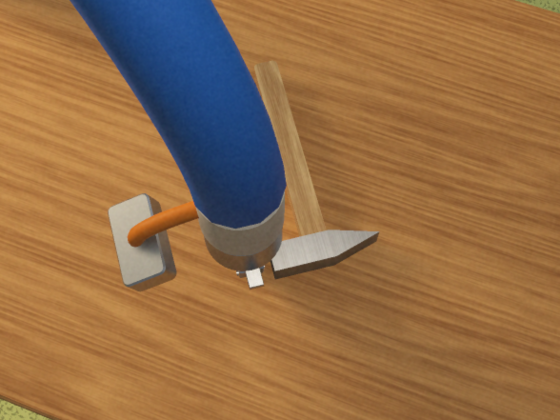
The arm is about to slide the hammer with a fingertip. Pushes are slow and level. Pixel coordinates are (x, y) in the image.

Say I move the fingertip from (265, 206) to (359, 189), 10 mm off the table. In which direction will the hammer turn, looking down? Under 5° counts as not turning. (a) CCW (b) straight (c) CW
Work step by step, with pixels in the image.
In the image, it goes mostly right.
The center of mass is at (311, 240).
The push's line passes above the center of mass.
Pushing right, above the center of mass, turns it clockwise.
Answer: c
